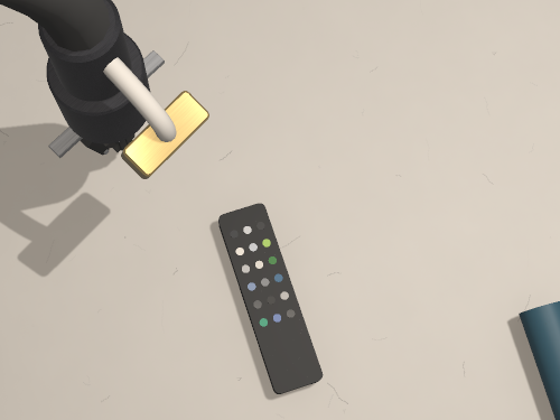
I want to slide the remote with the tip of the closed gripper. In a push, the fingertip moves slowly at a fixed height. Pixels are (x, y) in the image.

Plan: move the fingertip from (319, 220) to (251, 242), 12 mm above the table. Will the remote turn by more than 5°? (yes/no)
yes
